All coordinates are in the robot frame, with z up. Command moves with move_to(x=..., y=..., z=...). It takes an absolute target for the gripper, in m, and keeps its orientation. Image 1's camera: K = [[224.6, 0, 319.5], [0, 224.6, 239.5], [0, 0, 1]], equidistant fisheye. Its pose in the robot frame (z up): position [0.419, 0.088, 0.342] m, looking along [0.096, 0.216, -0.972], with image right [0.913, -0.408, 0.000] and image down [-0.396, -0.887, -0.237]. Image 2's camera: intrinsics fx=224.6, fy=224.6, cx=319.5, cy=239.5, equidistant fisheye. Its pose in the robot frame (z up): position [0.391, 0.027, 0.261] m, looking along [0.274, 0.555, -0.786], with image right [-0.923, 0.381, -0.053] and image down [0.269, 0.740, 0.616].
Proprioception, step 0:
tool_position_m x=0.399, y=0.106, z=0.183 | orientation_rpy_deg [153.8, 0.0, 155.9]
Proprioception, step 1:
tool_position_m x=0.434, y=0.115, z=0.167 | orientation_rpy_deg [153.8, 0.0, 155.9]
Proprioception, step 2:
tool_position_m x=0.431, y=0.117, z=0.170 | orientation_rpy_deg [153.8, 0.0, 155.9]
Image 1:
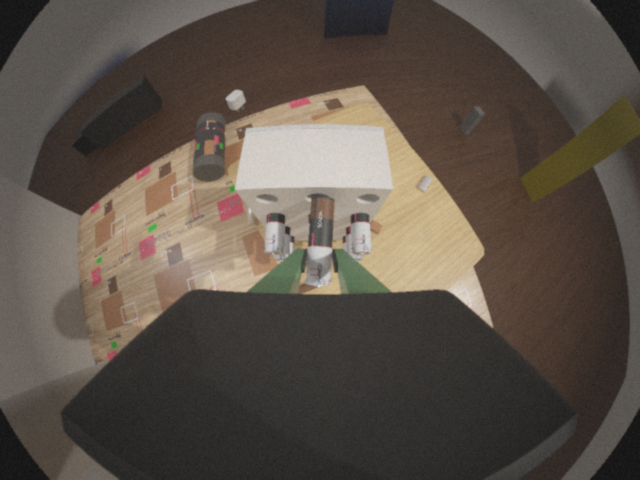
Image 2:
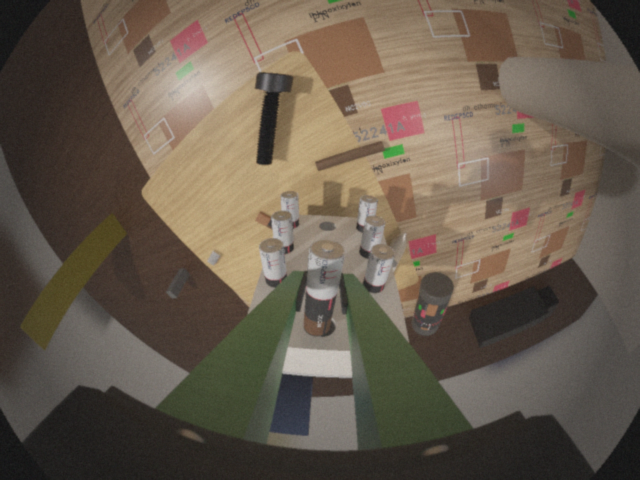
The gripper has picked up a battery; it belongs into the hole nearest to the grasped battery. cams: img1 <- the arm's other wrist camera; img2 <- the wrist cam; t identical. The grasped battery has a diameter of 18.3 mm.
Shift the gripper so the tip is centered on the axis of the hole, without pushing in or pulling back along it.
move_to(x=0.427, y=0.119, z=0.168)

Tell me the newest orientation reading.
[153.8, 0.0, 155.9]

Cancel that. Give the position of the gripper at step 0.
x=0.399, y=0.106, z=0.183
